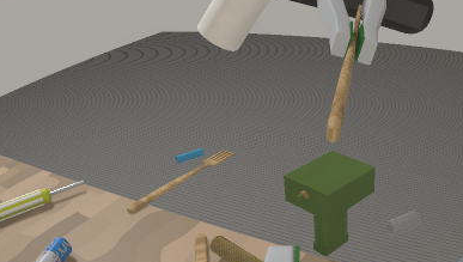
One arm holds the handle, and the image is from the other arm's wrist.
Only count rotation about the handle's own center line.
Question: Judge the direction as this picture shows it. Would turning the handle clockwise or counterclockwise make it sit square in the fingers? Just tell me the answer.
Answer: Clockwise
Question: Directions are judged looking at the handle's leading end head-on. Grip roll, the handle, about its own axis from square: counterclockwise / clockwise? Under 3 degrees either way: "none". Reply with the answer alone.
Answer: Counterclockwise
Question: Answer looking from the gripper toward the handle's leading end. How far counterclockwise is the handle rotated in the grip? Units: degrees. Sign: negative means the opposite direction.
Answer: -11
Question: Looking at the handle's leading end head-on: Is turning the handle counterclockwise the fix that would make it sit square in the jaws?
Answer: No
